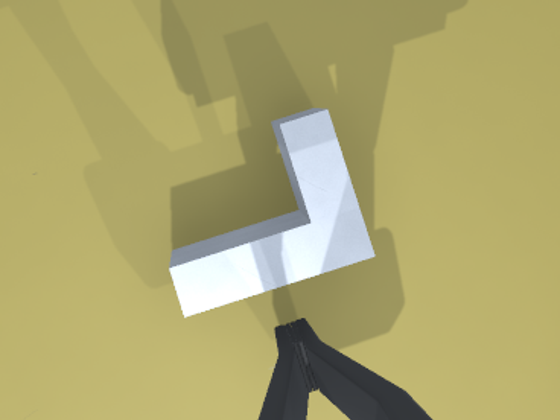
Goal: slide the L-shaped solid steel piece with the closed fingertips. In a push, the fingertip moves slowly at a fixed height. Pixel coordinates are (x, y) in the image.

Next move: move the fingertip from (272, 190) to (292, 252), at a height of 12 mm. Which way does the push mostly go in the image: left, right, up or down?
down

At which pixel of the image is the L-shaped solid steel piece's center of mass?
(283, 222)

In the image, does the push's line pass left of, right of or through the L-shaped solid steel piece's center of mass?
Through it

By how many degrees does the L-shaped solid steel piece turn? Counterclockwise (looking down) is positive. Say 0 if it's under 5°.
0
